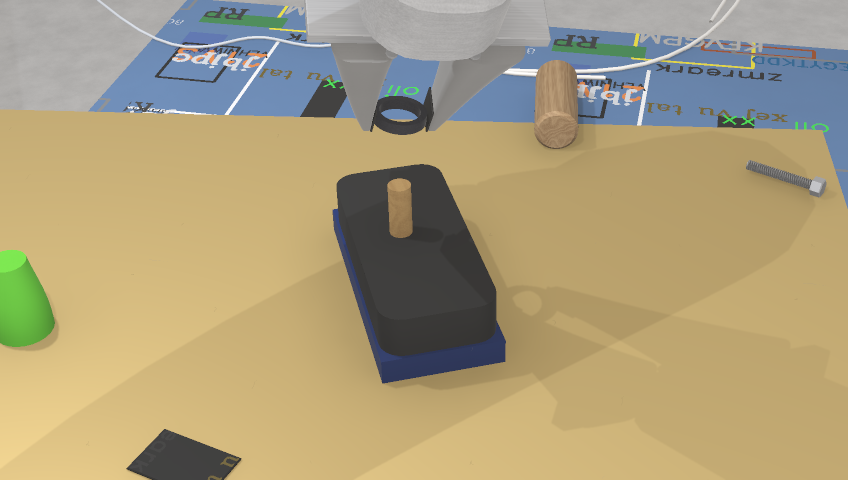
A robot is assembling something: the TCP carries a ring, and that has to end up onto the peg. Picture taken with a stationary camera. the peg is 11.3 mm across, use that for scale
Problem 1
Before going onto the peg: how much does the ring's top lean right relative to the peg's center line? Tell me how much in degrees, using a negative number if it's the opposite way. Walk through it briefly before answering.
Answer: Lower end at (398, 120)
10 mm back along its center line: (401, 101)
If it were straight, that would be at (398, 101)
The difference has a component of 2.9 px right
At about 2.18 px/mm, that's 2.9 / 2.18 = 1.3 mm
Its top leans asin(1.3 / 10) = 7° that way, so its lower end points left
Answer: 7
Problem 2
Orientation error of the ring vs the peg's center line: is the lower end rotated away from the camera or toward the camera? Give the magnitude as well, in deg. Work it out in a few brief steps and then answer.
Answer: If it were straight, the ring would be seen about 60° from end-on
It's seen about 58° from end-on
Its top leans 60 - 58 = 2° toward the camera, so its lower end points away from the camera
Answer: 2° away
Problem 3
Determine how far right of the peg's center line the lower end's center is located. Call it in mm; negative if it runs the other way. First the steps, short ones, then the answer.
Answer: Lower end at (398, 120), peg at (399, 184)
Gap along the axis ≈ 35.7 mm
Pushed straight on, it lands at (401, 184)
Its miss has a component of 2.4 px right
Scale that way ≈ 2.08 px/mm
Offset = 2.4 / 2.08 = 1.2 mm
Answer: 1.2
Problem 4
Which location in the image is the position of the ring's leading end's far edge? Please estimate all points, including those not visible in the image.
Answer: (398, 105)
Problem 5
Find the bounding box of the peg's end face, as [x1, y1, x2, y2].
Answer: [387, 178, 410, 191]
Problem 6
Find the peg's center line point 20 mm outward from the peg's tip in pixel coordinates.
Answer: (397, 149)
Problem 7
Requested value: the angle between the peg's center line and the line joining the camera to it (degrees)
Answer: 57
